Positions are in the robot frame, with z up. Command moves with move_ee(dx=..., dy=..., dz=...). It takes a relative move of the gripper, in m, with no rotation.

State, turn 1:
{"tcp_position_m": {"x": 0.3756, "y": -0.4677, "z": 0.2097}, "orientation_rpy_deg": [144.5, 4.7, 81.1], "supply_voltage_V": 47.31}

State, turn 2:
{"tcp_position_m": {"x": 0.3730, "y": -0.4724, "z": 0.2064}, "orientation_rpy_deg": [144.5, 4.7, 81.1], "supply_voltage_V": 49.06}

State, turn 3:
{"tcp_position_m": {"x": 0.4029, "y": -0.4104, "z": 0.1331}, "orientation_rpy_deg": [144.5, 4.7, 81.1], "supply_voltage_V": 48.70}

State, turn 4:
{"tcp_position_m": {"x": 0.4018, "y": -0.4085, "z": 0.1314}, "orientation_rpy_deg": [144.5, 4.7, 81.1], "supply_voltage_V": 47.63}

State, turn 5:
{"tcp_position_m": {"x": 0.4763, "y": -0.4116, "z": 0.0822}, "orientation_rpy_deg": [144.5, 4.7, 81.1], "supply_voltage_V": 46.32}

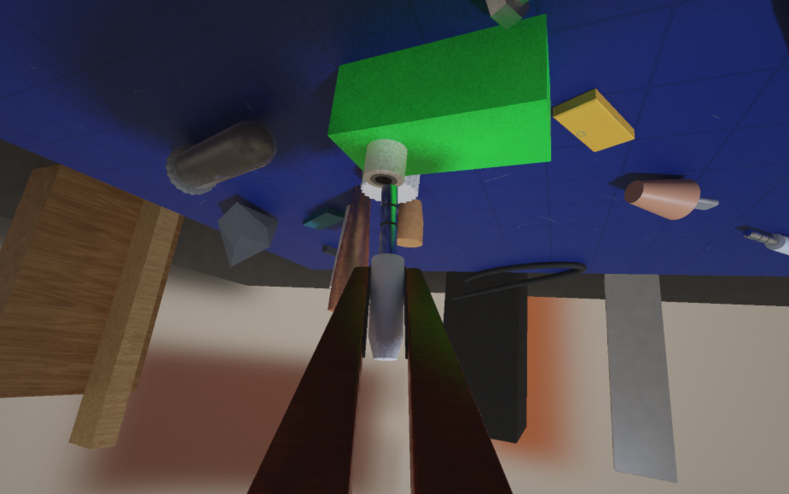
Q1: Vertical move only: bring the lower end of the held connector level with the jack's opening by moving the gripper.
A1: move_ee(dx=0.0000, dy=0.0000, dz=-0.0028)
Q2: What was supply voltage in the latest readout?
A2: 46.32 V
